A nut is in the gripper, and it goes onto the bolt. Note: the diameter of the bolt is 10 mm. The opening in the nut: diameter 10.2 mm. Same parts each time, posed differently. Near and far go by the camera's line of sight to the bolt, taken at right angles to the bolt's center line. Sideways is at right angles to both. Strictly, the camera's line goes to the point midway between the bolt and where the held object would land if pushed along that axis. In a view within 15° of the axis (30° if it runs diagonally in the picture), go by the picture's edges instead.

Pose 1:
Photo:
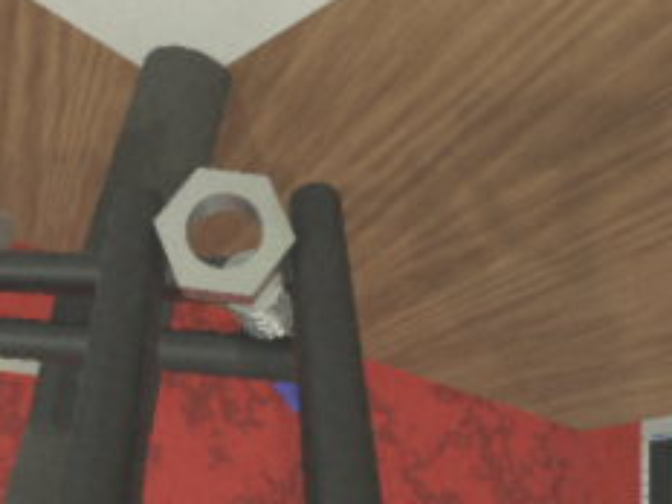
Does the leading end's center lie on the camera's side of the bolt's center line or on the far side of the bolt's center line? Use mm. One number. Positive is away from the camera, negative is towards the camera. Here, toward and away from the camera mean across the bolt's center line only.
+2
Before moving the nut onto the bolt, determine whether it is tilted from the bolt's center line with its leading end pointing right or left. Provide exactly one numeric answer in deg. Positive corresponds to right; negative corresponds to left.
-5
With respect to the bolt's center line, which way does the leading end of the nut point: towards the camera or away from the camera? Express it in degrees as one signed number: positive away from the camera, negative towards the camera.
+6
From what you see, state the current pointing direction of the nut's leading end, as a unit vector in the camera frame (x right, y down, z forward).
[0.00, 0.31, 0.95]

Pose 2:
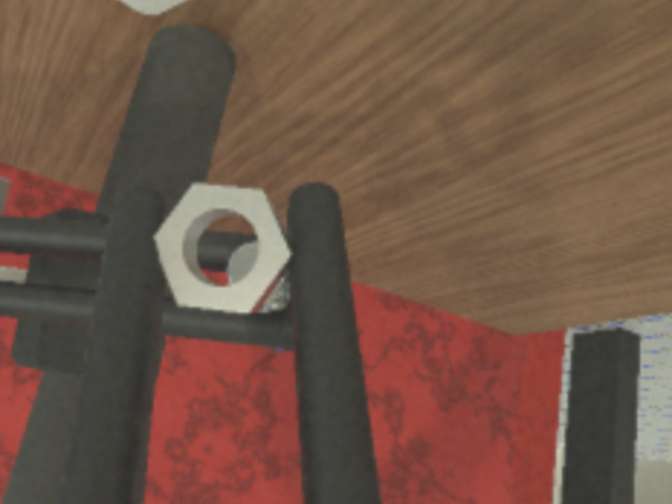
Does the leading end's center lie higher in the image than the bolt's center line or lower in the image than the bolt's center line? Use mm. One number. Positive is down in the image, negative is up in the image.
0
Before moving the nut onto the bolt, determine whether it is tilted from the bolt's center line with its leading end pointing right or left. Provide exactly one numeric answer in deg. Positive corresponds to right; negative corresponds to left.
+5
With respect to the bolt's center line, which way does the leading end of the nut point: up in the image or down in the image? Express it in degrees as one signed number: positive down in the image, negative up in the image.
-6
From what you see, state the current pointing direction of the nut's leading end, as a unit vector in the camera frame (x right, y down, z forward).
[0.15, 0.15, 0.98]

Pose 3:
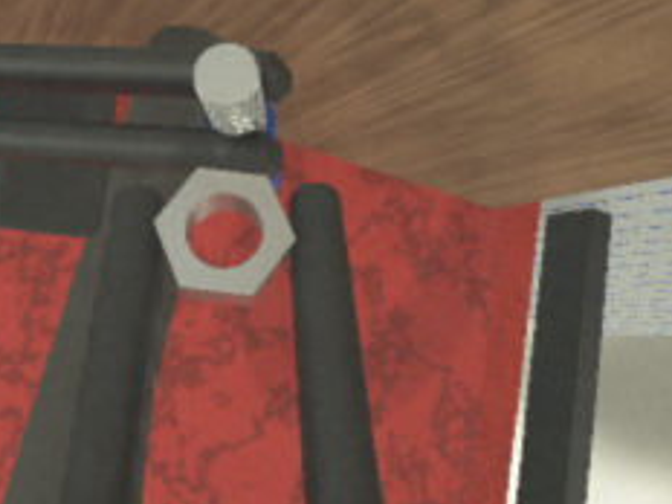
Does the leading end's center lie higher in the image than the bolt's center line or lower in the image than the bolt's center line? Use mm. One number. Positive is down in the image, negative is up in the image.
+25
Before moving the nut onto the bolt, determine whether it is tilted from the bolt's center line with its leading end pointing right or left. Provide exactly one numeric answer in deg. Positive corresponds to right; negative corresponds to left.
-2
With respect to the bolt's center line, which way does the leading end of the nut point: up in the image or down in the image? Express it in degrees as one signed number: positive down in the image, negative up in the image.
+12
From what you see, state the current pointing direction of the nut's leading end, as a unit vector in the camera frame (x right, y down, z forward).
[0.00, 0.31, 0.95]

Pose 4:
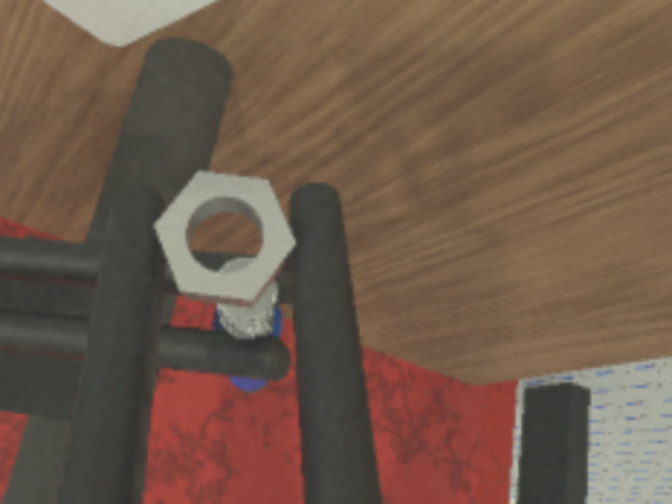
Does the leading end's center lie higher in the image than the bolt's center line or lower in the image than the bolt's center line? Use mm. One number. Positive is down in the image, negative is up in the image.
-3
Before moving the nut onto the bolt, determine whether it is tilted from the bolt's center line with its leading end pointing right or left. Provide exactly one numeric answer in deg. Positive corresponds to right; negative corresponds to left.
0
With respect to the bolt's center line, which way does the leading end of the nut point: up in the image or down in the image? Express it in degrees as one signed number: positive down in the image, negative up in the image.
-2
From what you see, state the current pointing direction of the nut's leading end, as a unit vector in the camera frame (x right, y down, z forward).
[0.00, 0.28, 0.96]

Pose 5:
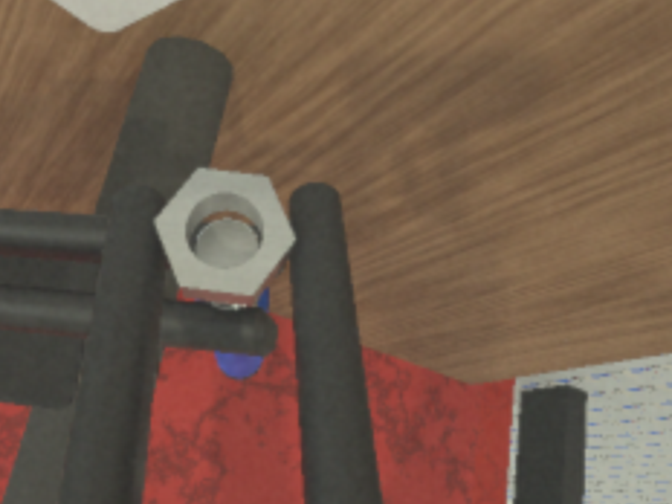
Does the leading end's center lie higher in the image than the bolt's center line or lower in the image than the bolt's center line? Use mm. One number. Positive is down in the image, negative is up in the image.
0
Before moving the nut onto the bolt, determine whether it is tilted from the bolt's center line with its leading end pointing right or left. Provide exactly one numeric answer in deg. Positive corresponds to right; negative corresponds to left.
0
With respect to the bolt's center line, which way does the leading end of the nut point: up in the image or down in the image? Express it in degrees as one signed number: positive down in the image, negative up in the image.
0
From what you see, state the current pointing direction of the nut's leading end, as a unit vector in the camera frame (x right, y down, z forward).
[-0.01, 0.31, 0.95]

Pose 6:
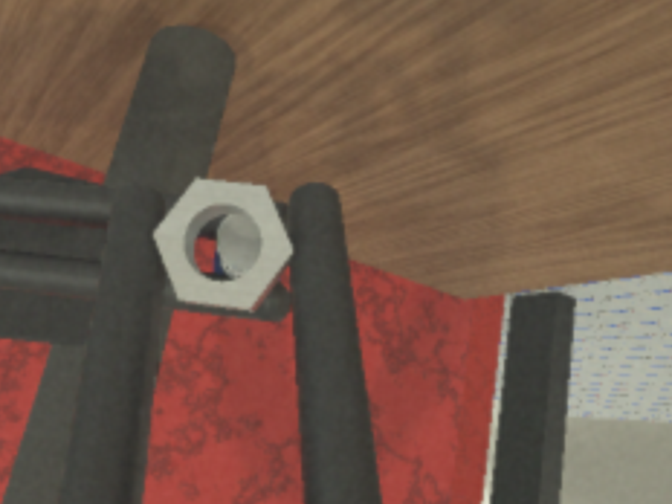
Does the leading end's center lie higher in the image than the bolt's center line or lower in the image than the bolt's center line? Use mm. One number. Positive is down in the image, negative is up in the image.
+3
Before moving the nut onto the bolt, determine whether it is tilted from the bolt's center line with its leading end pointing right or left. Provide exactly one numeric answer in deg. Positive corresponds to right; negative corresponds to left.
+5
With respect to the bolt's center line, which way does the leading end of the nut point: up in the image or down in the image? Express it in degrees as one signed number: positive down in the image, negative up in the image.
0
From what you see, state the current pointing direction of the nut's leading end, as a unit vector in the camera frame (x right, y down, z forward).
[0.08, 0.20, 0.98]

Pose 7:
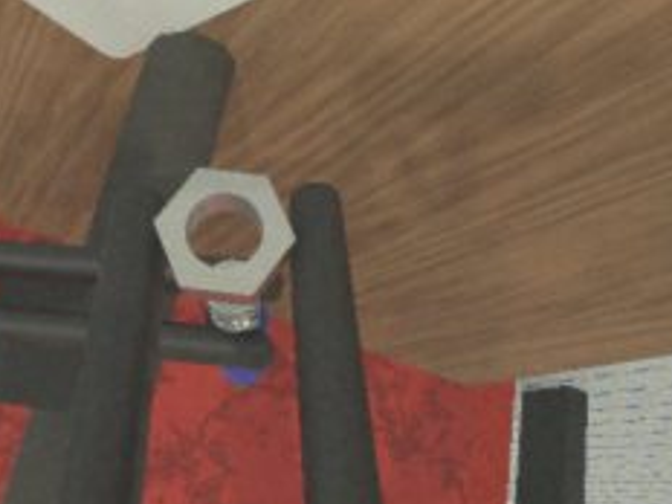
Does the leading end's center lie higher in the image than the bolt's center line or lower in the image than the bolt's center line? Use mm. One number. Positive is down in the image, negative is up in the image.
0
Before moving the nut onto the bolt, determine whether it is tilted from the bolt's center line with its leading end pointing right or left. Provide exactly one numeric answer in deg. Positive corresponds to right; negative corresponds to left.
0
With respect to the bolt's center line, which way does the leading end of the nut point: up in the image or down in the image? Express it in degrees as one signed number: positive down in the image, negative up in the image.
0
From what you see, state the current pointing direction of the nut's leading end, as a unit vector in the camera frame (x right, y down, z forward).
[0.00, 0.31, 0.95]

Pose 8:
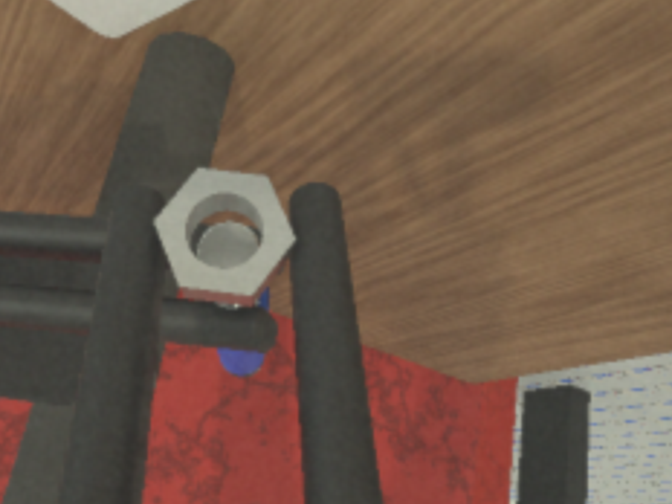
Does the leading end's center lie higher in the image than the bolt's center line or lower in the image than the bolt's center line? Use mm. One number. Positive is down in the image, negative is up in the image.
+2
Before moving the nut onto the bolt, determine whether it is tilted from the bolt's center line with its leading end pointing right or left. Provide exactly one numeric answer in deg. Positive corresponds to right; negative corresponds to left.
0
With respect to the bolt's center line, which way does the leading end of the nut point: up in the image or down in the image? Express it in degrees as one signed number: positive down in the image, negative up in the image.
0
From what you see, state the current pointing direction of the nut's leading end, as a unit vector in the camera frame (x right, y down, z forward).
[0.00, 0.32, 0.95]
